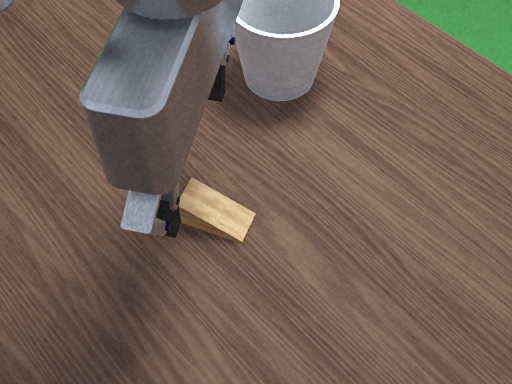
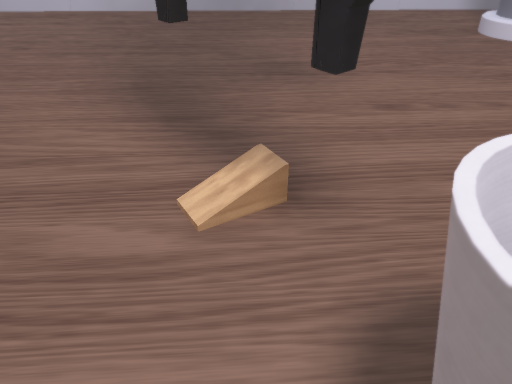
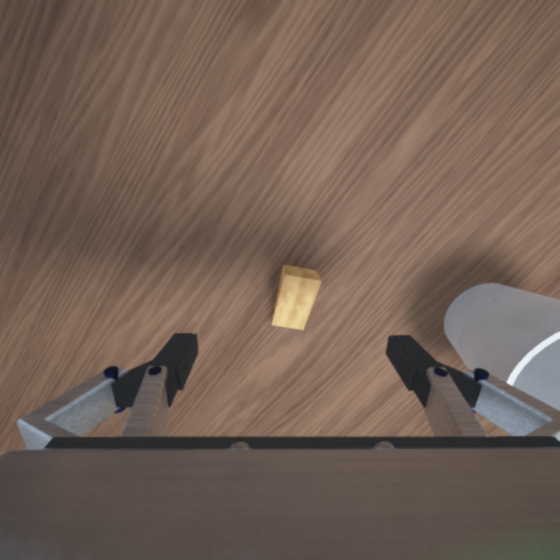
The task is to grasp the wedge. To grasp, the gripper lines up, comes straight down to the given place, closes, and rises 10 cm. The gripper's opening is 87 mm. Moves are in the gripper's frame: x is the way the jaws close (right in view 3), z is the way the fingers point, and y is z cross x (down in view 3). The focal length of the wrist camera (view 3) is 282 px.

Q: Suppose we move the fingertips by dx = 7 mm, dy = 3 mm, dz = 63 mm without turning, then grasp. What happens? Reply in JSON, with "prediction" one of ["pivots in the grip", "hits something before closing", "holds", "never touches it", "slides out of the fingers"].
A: {"prediction": "holds"}

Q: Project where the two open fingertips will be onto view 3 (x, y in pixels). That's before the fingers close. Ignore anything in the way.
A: [232, 294] and [361, 295]

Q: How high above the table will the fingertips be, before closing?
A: 8 mm
